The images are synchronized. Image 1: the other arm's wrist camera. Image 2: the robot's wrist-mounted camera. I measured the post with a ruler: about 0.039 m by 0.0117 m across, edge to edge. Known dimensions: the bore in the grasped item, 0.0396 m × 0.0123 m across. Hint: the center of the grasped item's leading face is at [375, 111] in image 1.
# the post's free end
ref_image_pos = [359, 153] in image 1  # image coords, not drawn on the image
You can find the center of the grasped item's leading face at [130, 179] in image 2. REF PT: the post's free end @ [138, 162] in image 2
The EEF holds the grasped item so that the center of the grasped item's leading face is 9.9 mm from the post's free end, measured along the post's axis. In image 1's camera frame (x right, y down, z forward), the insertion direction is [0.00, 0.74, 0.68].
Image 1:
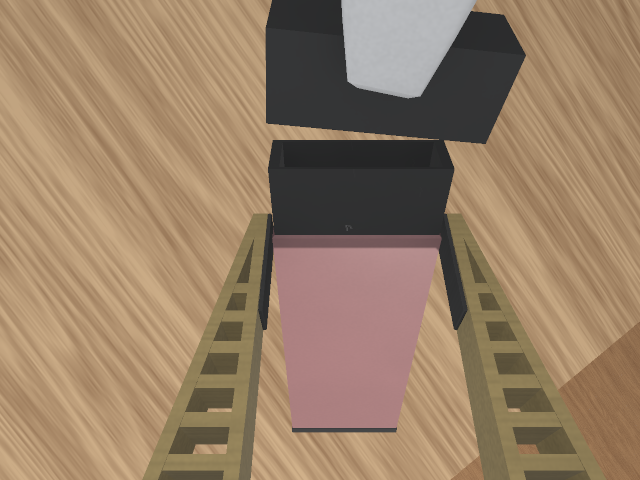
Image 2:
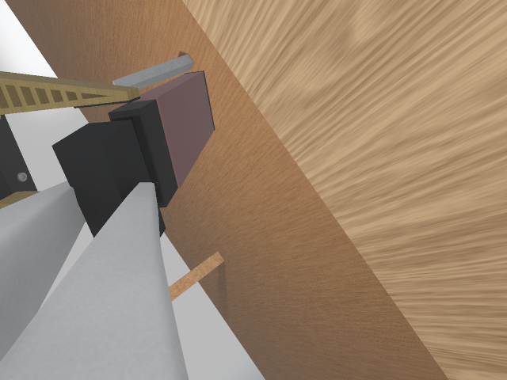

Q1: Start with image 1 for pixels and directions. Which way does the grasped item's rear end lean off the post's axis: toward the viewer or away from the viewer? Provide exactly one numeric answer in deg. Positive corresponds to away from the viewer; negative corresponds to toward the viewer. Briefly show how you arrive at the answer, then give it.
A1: If it were straight, the grasped item would be seen about 64° from end-on
It's seen about 57° from end-on
Its rear end leans 64 - 57 = 7° toward the viewer, so its leading end points away from the viewer
Final answer: -7
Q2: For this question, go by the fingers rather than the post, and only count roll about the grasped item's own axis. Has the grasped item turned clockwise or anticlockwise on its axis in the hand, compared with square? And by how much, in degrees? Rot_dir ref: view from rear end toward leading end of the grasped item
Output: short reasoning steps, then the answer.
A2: Across its leading end, its midline runs from [270, 101] to [477, 121]
Square in the fingers, that would run from [273, 92] to [479, 132]
So it's rolled about 10° anticlockwise
Final answer: 10 degrees anticlockwise
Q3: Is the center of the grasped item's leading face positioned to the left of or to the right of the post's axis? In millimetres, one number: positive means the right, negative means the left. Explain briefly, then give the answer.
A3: Leading end at [375, 111], post at [359, 153]
Gap along the axis ≈ 9.9 mm
Pushed straight on, it lands at [371, 154]
Its miss has a component of 12.0 px to the right
Scale that way ≈ 4.6 px/mm
Offset = 12.0 / 4.6 = 2.6 mm
Final answer: 2.6
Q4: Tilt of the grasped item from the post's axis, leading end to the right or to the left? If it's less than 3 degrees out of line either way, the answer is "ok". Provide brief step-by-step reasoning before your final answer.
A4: Leading end at [375, 111]
10 mm back along its center line: [384, 65]
If it were straight, that would be at [379, 62]
The difference has a component of 5.8 px to the right
At about 5.37 px/mm, that's 5.8 / 5.37 = 1.1 mm
Its rear end leans asin(1.1 / 10) = 6° that way, so its leading end points to the left
Final answer: left
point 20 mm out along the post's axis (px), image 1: [365, 61]
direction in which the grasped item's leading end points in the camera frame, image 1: [-0.10, 0.64, 0.76]
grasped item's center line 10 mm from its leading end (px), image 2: [116, 194]
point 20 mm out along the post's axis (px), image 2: [116, 184]
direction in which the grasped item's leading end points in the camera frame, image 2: [0.15, -0.51, 0.85]
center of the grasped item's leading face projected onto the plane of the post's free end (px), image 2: [140, 169]
